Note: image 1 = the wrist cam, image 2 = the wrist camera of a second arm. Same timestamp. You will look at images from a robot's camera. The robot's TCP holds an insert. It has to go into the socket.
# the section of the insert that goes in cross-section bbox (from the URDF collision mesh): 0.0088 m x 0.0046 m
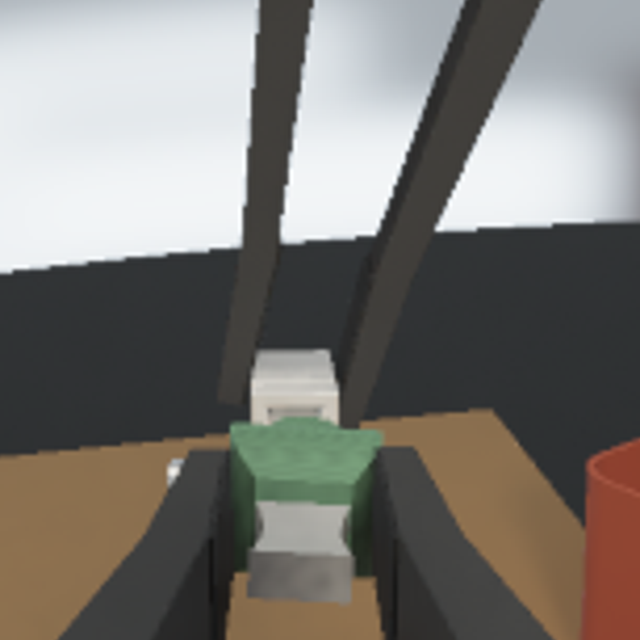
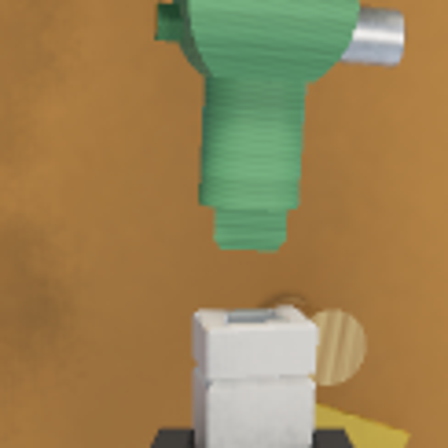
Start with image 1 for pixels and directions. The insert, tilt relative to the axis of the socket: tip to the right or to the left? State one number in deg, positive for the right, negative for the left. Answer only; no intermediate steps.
2
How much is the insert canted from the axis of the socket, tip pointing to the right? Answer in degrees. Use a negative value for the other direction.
2
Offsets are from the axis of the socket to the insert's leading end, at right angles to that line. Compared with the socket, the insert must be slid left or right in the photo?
Left
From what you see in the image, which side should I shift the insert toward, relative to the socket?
The left
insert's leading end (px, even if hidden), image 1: (305, 434)
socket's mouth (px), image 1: (294, 422)
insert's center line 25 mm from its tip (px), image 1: (303, 489)
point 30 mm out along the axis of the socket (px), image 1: (299, 484)
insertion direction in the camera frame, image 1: [-0.03, -0.32, 0.95]
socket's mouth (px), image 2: (254, 317)
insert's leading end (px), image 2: (245, 247)
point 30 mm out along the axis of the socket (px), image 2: (258, 77)
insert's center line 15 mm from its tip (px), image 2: (252, 126)
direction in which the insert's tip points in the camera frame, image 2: [-0.06, 0.92, 0.38]
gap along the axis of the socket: 9 mm
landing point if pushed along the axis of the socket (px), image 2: (244, 319)
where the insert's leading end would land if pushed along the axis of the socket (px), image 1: (303, 417)
